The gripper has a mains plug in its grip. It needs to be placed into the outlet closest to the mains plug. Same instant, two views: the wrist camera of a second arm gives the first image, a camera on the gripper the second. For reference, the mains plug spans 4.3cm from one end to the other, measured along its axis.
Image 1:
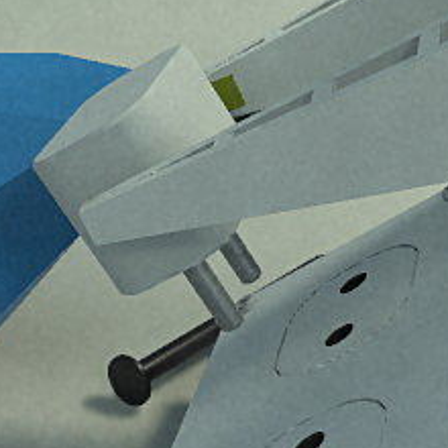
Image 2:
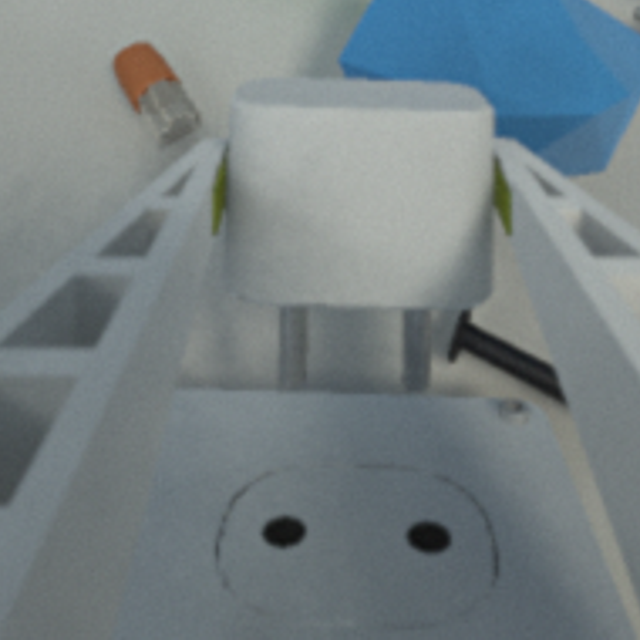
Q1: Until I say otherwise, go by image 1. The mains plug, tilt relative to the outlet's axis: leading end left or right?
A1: Left

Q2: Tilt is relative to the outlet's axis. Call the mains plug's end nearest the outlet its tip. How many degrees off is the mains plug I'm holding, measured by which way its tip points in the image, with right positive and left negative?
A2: -3°
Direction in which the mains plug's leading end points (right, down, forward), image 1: [0.53, 0.79, 0.30]
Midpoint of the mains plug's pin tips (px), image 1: (244,301)
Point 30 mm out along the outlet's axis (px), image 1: (249,174)
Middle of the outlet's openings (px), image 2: (356,534)
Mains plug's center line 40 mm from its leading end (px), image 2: (360,113)

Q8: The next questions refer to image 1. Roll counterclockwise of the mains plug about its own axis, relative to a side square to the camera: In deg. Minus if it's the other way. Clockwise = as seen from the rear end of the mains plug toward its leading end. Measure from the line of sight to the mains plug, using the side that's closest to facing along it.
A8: -23

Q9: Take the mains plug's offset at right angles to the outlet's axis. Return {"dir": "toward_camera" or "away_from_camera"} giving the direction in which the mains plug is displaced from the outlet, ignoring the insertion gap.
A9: {"dir": "away_from_camera"}

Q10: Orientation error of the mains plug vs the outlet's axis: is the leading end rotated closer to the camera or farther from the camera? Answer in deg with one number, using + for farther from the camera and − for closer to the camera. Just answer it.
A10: 0
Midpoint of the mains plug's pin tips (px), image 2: (353,384)
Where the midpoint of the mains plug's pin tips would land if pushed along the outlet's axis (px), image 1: (277,345)
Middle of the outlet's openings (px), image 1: (346,308)
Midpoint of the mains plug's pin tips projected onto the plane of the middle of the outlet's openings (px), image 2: (353,461)
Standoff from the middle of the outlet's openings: 10.5 mm

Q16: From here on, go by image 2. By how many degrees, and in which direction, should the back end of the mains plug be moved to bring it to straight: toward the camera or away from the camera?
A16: 3°, away from the camera

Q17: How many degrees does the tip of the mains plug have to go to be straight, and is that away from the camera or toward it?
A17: 3°, toward the camera

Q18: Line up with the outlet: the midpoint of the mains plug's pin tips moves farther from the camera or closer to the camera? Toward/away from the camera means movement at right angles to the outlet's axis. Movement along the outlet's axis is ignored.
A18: Closer

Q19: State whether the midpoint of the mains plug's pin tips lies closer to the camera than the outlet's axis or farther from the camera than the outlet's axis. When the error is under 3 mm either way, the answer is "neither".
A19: Farther
